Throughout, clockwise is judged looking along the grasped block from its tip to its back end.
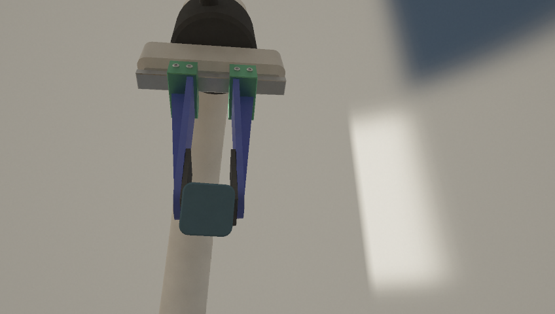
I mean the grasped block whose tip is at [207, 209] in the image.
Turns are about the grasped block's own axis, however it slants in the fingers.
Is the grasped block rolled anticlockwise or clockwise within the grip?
clockwise

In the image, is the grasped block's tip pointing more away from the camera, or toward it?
toward
